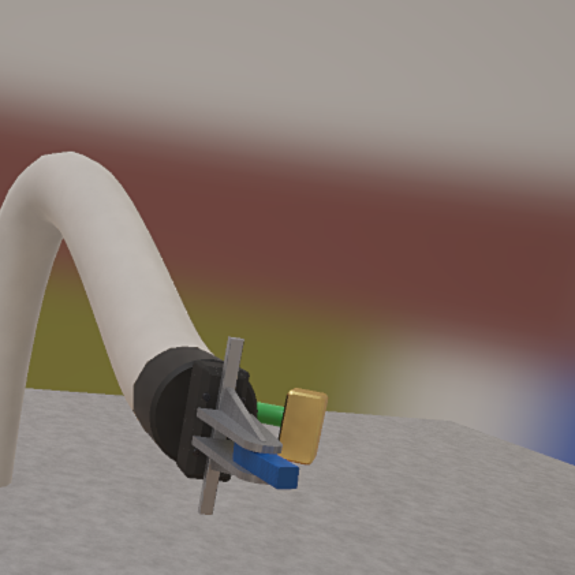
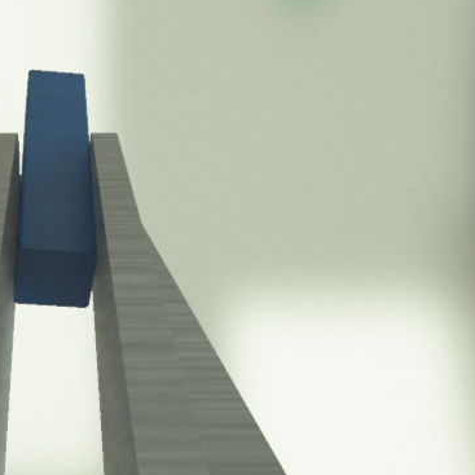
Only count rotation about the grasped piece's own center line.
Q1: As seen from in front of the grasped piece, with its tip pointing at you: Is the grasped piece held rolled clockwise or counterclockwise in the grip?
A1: Counterclockwise
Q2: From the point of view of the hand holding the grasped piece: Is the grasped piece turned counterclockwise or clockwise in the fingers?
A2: Clockwise
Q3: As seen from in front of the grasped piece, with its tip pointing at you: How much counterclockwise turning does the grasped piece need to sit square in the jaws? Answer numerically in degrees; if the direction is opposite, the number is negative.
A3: -5
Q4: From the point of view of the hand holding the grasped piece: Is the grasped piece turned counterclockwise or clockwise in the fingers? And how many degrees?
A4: 5 deg clockwise
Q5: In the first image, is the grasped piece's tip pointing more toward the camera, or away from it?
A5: Toward
